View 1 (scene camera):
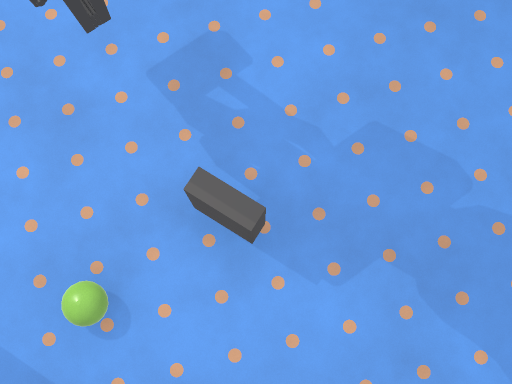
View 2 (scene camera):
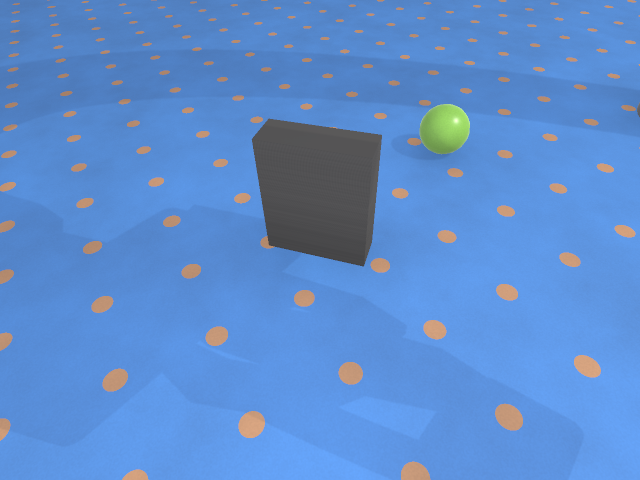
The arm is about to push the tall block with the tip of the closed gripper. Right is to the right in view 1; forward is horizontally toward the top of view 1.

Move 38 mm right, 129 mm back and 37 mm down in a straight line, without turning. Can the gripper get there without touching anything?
Yes
